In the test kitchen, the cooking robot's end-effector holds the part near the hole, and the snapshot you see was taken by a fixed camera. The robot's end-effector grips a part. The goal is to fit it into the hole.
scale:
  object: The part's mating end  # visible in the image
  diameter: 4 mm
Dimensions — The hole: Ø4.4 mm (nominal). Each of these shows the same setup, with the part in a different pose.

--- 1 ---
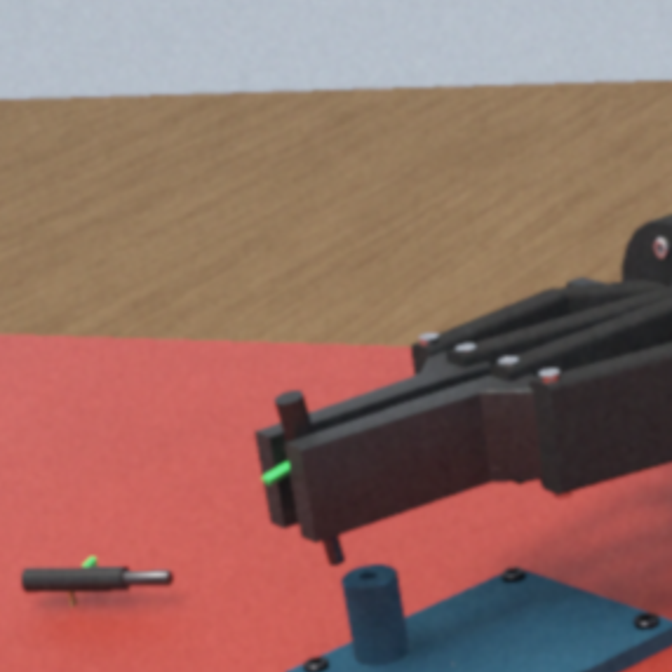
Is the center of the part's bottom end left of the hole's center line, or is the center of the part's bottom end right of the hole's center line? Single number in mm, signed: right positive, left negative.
-6.6

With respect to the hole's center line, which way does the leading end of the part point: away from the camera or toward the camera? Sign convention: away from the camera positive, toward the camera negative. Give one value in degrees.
5
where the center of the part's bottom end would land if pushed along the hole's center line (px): [342, 593]

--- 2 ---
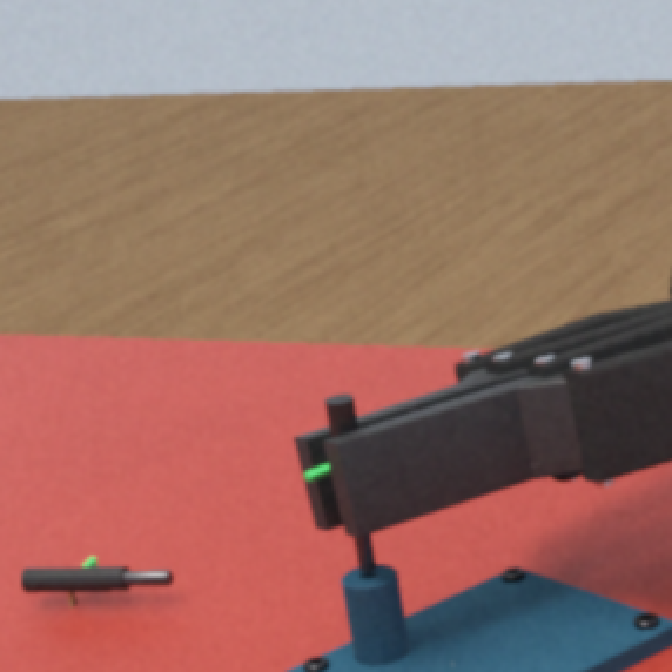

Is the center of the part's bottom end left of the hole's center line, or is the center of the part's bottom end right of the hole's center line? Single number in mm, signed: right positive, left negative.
0.0

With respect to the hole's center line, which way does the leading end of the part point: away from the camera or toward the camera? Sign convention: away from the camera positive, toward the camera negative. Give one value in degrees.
0
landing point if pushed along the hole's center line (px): [368, 574]

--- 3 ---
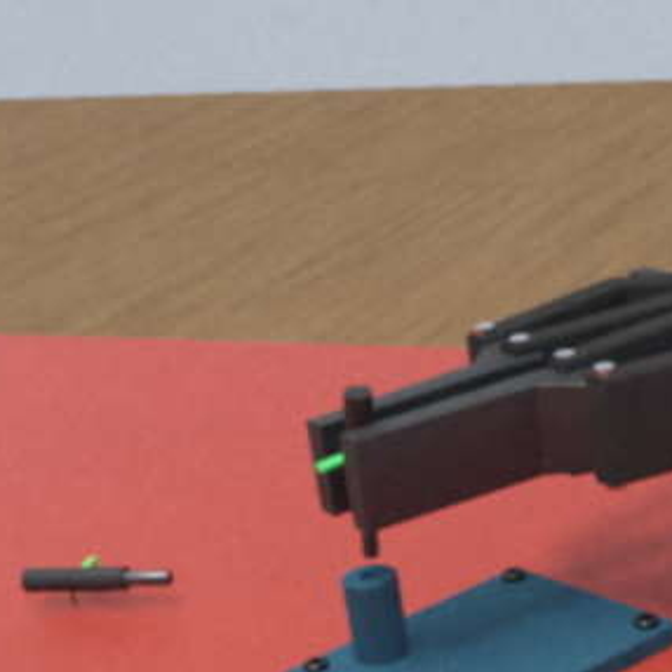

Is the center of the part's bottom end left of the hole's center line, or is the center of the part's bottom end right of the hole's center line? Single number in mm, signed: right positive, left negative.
1.2

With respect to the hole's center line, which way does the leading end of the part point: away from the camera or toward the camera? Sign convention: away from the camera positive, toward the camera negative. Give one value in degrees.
9
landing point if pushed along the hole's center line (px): [375, 578]

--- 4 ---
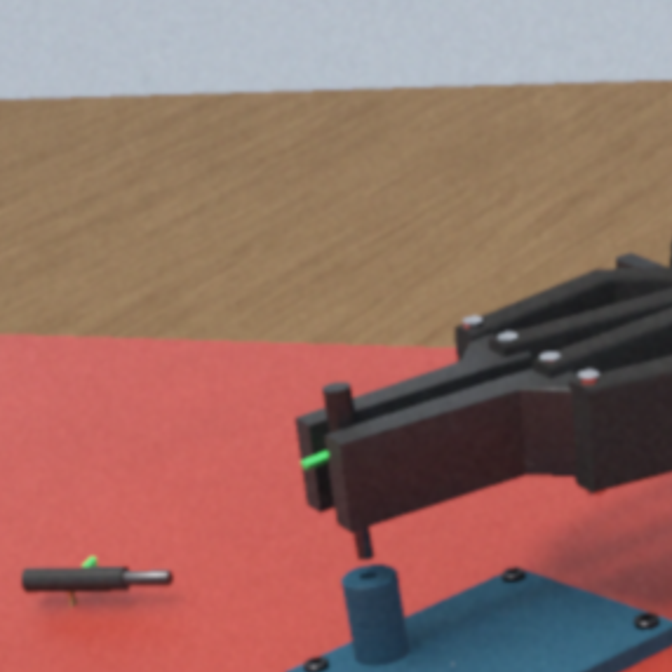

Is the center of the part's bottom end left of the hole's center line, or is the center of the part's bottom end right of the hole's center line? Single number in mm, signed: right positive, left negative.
0.0

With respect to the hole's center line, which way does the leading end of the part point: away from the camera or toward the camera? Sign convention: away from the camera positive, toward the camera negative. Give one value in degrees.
0
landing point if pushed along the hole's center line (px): [369, 575]

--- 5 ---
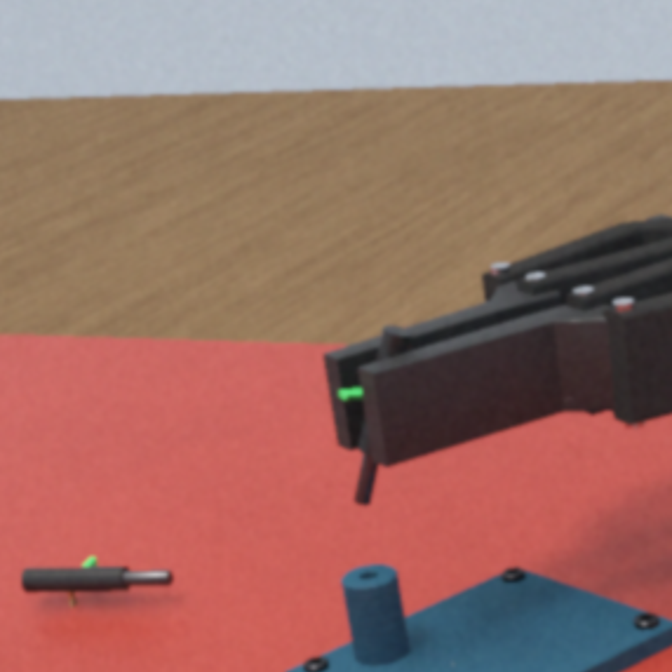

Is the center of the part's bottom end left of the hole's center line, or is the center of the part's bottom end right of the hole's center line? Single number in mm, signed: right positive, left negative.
1.2
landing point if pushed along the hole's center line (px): [373, 571]

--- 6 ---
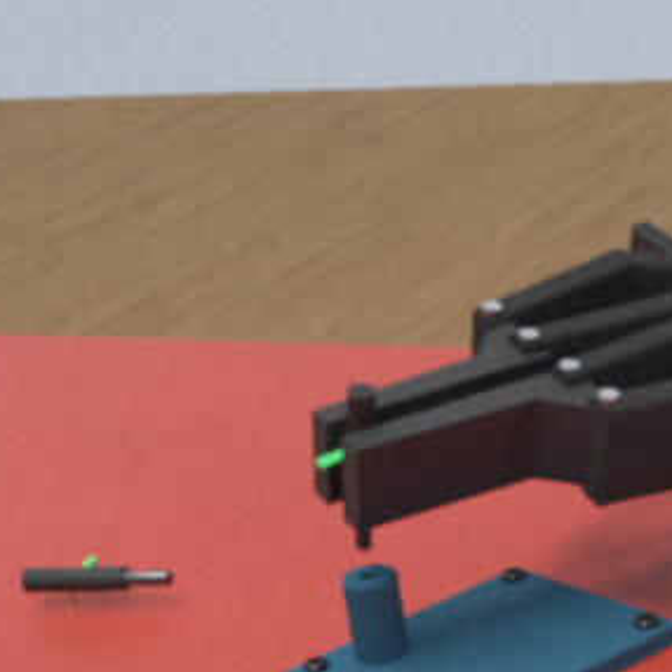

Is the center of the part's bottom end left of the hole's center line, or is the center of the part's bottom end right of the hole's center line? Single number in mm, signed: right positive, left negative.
-0.1

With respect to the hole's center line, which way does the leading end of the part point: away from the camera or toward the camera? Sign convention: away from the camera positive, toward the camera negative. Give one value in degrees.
13
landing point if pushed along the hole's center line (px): [368, 572]
